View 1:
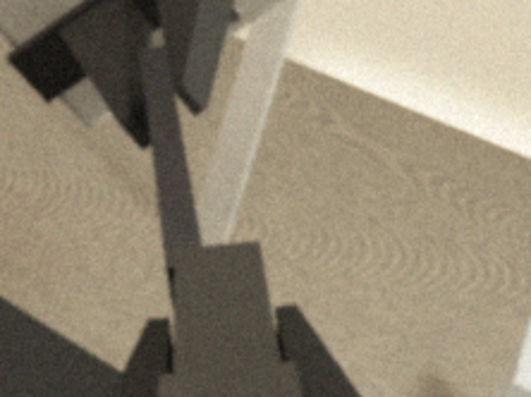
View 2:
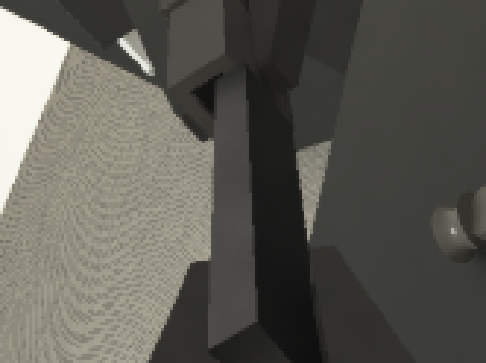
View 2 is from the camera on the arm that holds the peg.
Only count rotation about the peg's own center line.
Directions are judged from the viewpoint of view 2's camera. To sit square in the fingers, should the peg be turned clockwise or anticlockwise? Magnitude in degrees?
clockwise, 28°

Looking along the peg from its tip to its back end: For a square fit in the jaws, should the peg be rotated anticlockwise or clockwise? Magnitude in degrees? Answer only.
anticlockwise, 28°

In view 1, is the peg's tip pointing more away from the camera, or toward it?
toward

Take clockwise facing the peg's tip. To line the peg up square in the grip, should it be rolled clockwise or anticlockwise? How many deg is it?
anticlockwise, 28°
